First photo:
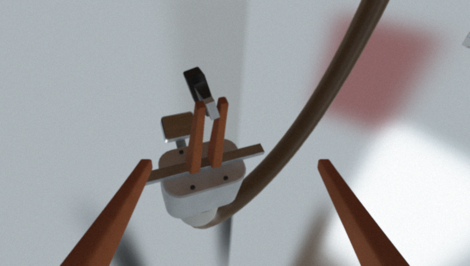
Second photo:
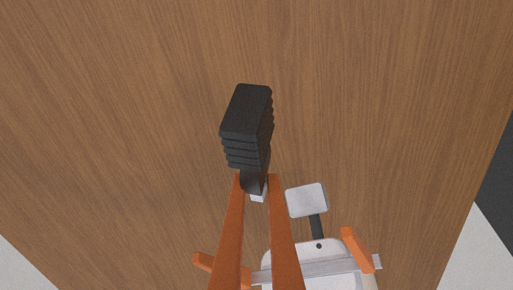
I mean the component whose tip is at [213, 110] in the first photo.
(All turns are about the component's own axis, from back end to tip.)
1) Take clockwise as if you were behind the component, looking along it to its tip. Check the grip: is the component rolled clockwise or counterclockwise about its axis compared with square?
clockwise

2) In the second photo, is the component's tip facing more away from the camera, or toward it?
away

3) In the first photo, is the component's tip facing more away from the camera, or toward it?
toward
